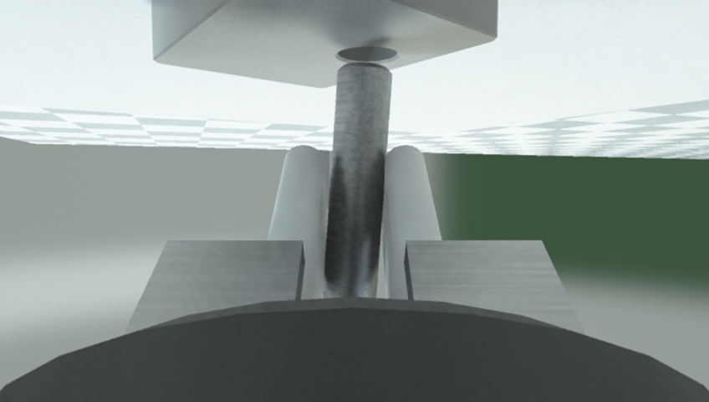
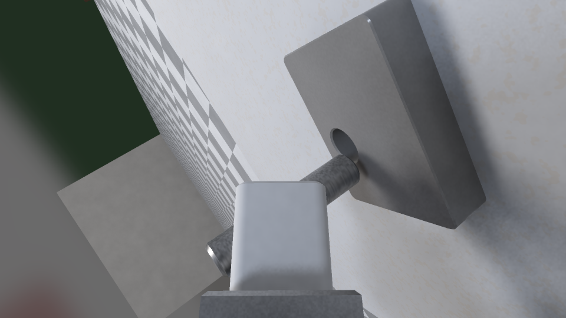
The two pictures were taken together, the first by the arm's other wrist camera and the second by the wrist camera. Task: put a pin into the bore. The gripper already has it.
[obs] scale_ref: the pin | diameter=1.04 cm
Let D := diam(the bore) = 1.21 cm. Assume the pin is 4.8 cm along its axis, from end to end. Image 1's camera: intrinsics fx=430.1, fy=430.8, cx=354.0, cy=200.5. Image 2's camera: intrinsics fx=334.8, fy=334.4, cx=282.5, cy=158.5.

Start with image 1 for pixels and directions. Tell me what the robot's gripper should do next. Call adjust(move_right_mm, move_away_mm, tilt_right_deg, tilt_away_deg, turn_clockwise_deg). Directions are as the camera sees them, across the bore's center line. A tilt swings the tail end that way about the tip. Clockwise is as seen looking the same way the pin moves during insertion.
adjust(0.4, 6.9, 4, 0, 0)

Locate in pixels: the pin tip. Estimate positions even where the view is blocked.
[365, 68]

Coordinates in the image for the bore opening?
[367, 56]

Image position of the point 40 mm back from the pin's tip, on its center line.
[350, 279]

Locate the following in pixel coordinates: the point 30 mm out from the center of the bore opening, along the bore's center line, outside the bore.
[367, 204]

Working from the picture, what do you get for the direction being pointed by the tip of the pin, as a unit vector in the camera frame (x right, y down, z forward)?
[0.07, -1.00, -0.05]

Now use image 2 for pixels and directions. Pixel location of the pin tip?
[349, 167]

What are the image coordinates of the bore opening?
[343, 146]

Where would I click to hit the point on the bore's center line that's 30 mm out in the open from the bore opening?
[267, 199]

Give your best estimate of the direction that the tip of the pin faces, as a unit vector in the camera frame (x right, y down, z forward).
[0.79, -0.50, 0.35]

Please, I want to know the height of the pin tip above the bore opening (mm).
4.1 mm

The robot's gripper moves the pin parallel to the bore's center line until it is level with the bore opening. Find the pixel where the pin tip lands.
[359, 160]

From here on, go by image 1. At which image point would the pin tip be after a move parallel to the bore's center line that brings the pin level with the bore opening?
[365, 45]
